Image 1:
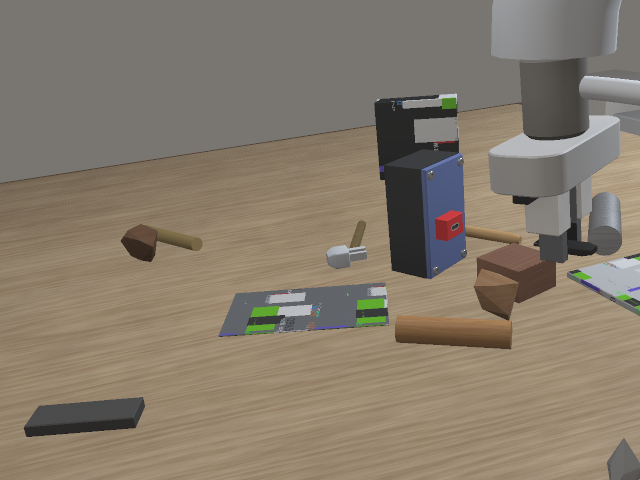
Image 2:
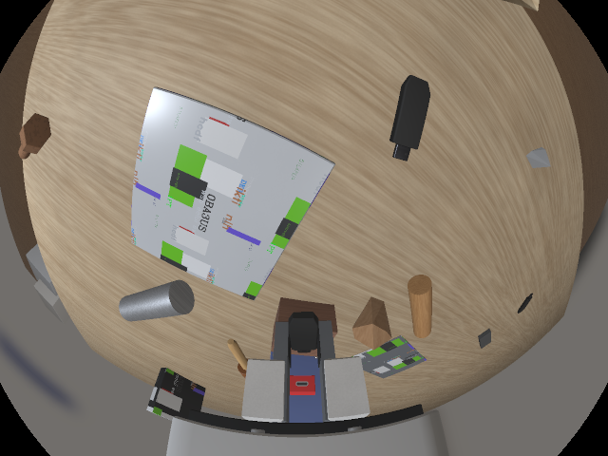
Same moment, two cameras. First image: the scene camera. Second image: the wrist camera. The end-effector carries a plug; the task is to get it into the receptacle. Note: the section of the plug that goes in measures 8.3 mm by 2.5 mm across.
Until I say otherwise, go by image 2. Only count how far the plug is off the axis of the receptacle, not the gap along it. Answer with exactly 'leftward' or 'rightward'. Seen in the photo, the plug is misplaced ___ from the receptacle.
rightward

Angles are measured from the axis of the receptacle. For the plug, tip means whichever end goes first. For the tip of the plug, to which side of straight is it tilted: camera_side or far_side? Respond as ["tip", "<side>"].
["tip", "far_side"]

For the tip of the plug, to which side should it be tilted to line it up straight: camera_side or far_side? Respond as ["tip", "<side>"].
["tip", "camera_side"]

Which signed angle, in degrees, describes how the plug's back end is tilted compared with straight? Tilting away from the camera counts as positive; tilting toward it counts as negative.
-3°
